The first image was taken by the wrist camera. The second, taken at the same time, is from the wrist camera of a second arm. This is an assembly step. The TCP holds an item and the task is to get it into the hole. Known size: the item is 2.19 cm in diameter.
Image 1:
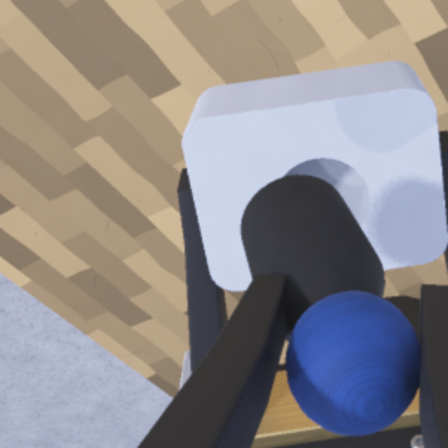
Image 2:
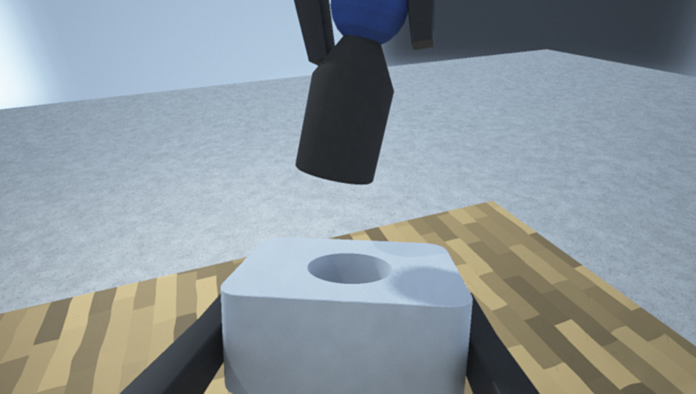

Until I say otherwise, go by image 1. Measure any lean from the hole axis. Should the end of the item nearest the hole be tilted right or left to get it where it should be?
right

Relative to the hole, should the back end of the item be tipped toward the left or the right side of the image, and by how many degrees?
Toward the left side, 11 degrees

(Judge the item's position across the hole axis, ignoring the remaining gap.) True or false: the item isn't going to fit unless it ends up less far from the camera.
False

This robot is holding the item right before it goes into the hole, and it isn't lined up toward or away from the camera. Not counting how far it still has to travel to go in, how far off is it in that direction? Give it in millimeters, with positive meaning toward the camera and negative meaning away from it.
+7.1 mm

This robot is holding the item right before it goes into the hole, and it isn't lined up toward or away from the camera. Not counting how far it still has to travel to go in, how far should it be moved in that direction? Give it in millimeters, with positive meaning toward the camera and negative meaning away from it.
-7.1 mm

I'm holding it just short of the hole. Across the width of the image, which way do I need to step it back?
To the right.

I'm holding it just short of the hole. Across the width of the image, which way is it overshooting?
To the left.

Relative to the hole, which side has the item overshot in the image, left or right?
Left
